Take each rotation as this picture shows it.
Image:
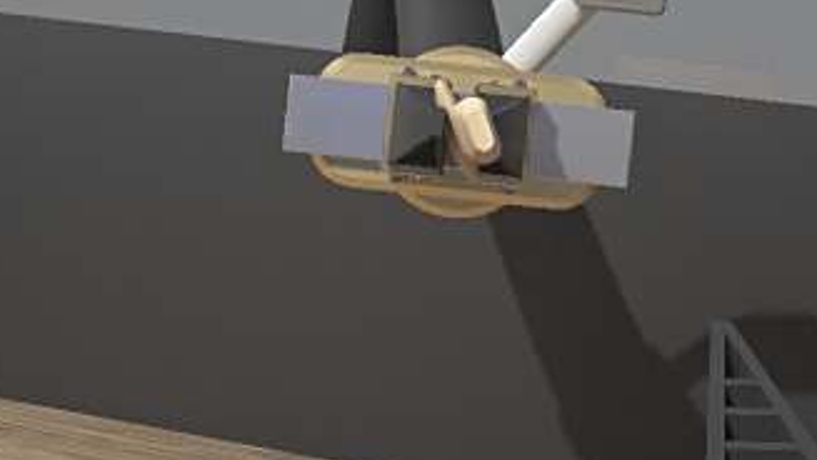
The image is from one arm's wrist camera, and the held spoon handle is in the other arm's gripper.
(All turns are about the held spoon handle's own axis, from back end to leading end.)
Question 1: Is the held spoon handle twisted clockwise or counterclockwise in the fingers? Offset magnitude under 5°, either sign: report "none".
counterclockwise
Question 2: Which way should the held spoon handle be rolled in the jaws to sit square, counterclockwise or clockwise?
clockwise
